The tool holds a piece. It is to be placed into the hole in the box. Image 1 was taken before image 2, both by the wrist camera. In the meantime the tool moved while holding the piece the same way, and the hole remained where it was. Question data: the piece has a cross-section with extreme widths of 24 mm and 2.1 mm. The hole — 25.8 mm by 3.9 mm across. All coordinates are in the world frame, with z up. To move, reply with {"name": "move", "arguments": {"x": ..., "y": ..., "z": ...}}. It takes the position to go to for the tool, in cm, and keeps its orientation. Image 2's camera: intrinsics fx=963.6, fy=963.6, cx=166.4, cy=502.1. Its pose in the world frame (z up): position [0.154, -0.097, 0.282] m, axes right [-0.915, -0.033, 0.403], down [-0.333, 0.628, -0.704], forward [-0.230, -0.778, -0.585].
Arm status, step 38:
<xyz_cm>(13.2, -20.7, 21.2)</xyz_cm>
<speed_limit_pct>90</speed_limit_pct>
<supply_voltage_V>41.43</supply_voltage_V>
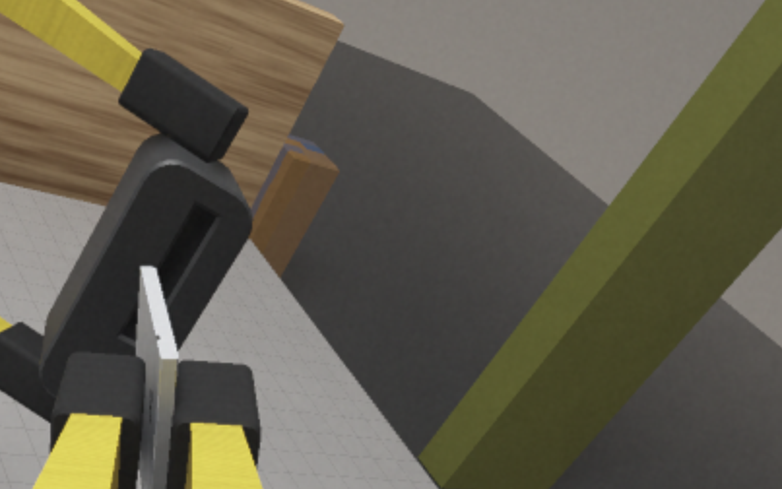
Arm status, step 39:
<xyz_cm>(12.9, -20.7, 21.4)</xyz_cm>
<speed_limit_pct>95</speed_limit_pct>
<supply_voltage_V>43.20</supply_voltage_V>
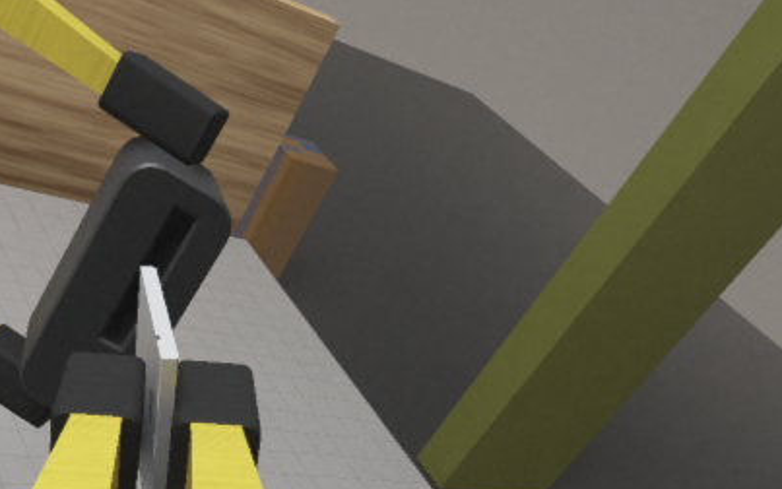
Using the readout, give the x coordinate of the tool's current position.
12.9 cm

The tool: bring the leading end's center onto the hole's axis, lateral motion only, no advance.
{"name": "move", "arguments": {"x": 12.8, "y": -20.7, "z": 21.6}}

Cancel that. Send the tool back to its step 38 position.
{"name": "move", "arguments": {"x": 13.2, "y": -20.7, "z": 21.2}}
